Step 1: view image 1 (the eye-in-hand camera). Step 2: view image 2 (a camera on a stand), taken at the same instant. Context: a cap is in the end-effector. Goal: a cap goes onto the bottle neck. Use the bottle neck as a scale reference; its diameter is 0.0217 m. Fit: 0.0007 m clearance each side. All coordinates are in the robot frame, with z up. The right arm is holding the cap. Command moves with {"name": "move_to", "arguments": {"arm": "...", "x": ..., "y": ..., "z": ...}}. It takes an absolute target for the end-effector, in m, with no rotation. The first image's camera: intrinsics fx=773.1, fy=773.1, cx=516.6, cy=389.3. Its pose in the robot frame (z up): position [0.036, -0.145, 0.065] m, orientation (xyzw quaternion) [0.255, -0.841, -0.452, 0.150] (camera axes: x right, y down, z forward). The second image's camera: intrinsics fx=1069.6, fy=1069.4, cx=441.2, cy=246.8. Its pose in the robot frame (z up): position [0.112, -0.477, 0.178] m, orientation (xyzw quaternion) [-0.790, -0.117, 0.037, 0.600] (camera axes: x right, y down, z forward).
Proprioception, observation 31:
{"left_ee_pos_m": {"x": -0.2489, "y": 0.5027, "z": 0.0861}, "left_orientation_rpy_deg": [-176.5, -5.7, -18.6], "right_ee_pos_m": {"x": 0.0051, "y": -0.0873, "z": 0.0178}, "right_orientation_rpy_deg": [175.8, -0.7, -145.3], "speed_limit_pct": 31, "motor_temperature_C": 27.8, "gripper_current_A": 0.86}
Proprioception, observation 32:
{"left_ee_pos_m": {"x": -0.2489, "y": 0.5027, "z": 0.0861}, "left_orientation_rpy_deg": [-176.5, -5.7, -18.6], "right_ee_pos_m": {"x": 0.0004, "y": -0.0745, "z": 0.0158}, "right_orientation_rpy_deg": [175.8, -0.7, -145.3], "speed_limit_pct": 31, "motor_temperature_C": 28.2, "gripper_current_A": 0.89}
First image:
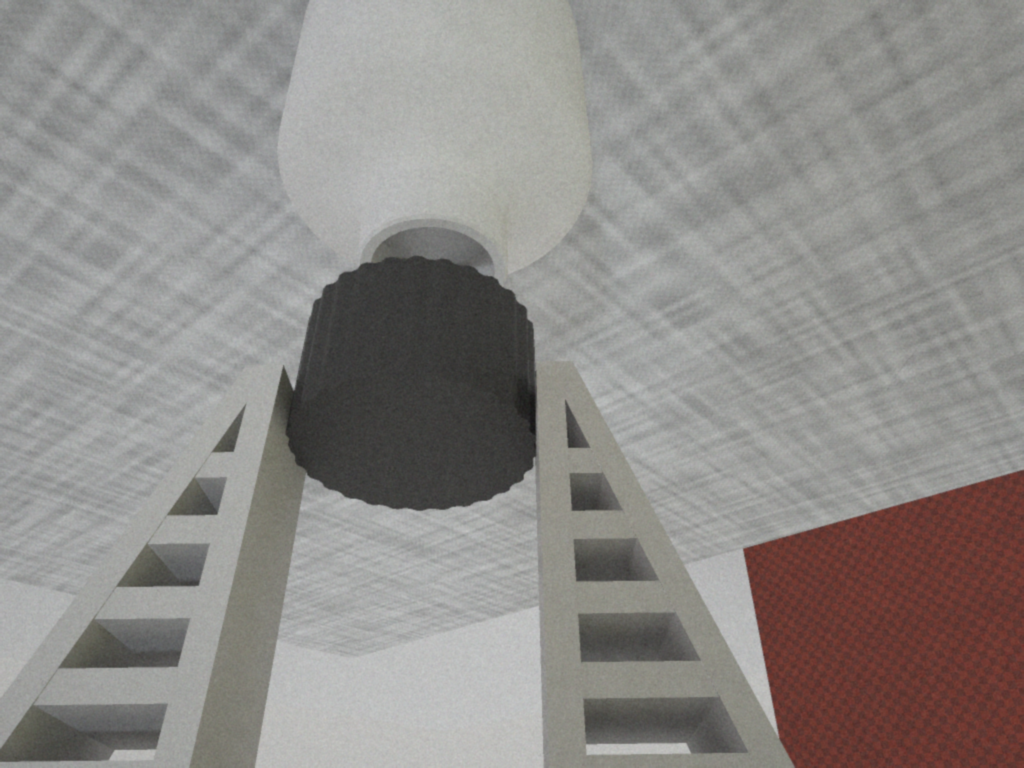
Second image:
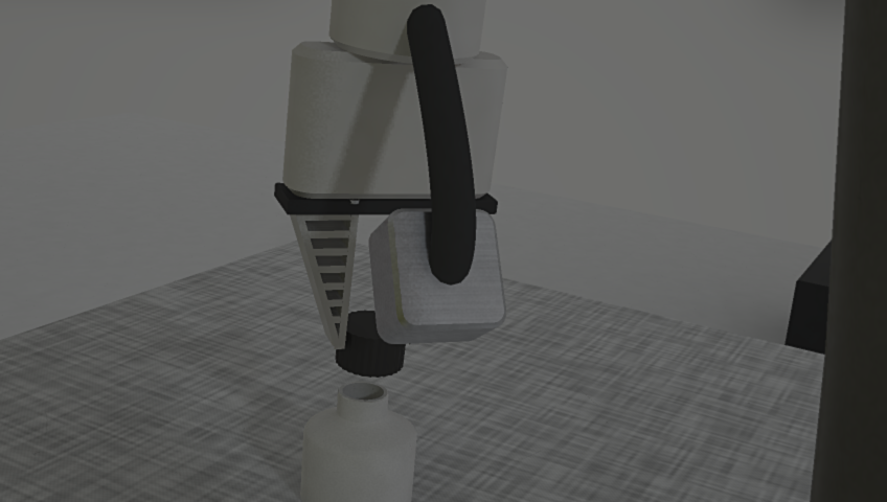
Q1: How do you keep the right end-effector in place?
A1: {"name": "move_to", "arguments": {"arm": "right", "x": 0.0004, "y": -0.0745, "z": 0.0158}}

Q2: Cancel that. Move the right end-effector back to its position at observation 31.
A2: {"name": "move_to", "arguments": {"arm": "right", "x": 0.0051, "y": -0.0873, "z": 0.0178}}

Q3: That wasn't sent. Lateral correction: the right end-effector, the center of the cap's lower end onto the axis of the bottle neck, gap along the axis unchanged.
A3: {"name": "move_to", "arguments": {"arm": "right", "x": -0.0023, "y": -0.0711, "z": 0.0158}}
